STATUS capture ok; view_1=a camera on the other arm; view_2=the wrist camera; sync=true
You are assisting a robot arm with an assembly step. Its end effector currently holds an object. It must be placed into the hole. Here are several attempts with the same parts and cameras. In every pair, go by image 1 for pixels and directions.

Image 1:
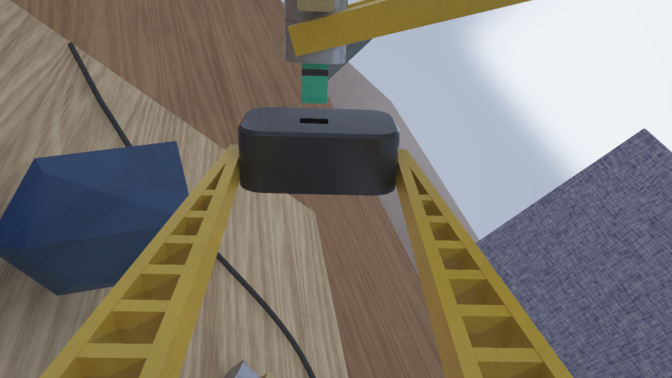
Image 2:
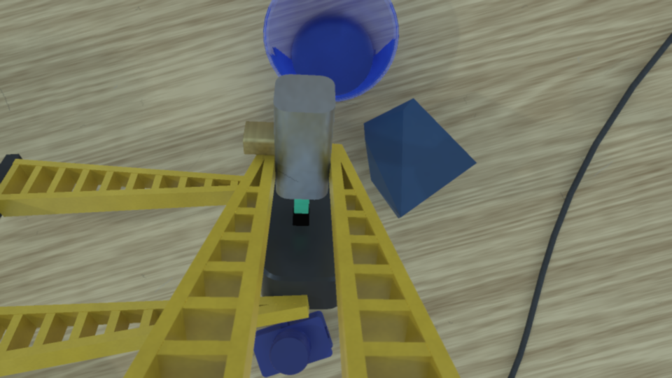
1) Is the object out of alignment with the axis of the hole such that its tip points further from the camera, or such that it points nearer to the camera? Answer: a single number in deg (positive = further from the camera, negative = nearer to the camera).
0
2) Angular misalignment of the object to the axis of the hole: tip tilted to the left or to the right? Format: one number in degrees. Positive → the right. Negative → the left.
0
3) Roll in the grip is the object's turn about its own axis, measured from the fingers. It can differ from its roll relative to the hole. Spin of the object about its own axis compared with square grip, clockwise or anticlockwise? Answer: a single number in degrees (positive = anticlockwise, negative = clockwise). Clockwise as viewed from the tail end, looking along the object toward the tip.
0
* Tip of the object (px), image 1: (314, 101)
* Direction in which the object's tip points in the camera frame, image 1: [-0.04, 0.92, 0.40]
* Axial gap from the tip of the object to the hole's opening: 5.4 mm

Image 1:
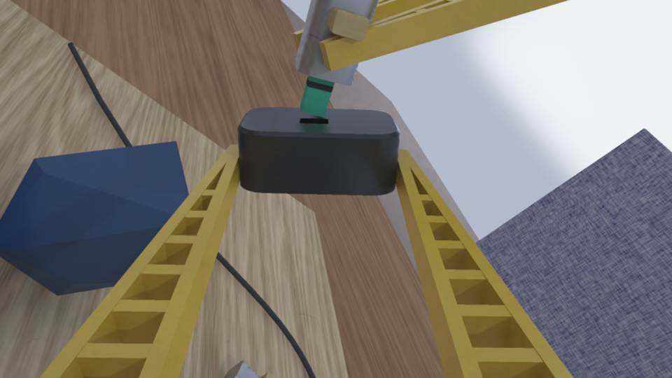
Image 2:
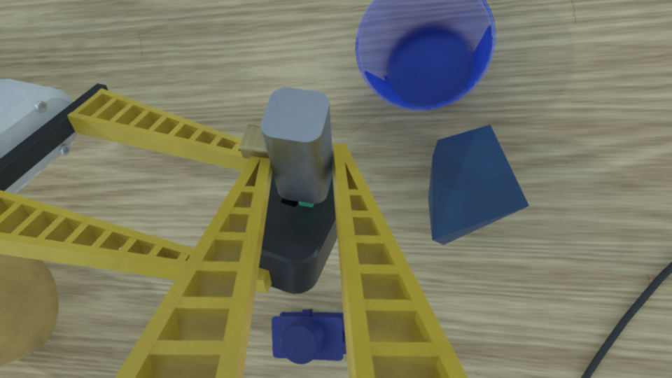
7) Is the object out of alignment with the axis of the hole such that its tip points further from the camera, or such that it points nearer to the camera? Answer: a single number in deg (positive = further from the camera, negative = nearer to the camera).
1
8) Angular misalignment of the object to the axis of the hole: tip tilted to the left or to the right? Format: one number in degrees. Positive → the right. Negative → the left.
-15
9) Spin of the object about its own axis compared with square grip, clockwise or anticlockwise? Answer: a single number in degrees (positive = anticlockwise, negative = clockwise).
-12
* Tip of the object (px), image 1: (311, 112)
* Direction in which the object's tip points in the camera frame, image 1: [-0.29, 0.88, 0.38]
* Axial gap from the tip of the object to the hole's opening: 1.1 mm

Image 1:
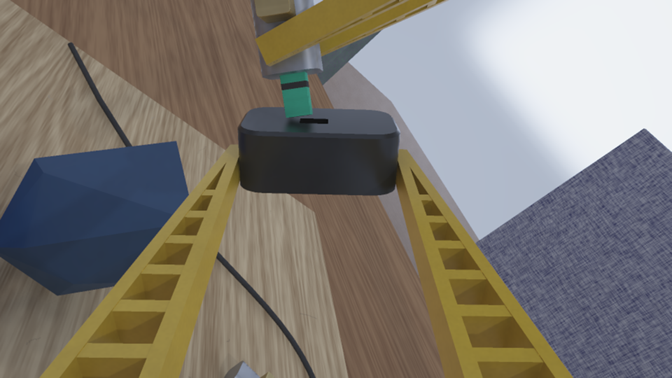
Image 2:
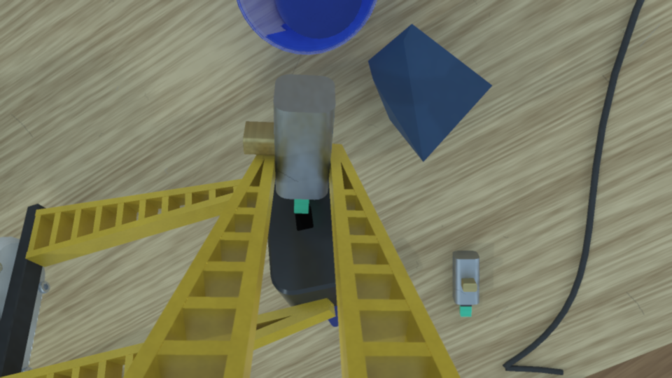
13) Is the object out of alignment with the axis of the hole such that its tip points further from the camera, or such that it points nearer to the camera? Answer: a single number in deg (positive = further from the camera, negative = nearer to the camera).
-16
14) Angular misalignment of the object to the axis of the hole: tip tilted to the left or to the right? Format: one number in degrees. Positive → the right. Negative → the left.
9
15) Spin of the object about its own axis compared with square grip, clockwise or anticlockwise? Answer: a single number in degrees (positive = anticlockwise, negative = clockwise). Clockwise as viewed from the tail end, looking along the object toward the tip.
0
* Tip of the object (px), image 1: (299, 116)
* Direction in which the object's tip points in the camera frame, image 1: [0.14, 0.98, 0.14]
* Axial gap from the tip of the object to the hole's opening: 1.3 mm

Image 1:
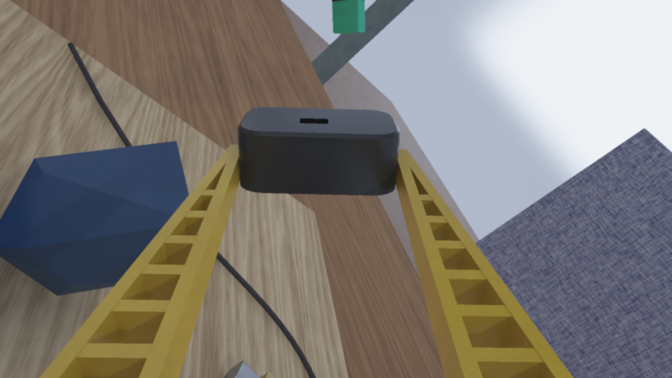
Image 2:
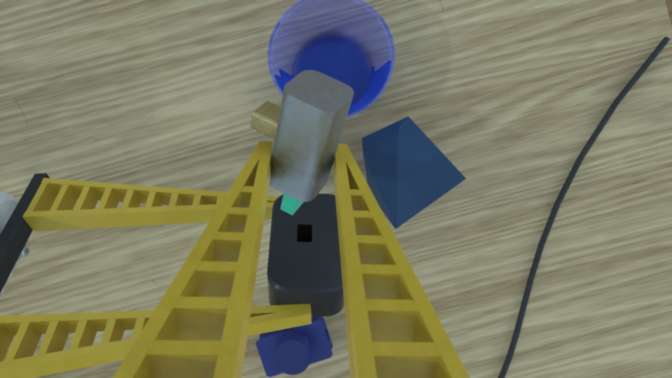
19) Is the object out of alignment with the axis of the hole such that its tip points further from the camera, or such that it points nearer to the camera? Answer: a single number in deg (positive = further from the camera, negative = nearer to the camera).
-9
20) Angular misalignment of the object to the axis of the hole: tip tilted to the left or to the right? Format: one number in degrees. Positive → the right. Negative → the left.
4
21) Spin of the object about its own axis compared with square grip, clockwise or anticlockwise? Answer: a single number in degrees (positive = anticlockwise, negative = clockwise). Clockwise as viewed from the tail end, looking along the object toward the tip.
-27
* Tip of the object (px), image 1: (349, 32)
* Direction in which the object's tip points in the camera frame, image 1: [0.03, 0.97, 0.25]
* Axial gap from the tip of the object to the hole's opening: 24.1 mm
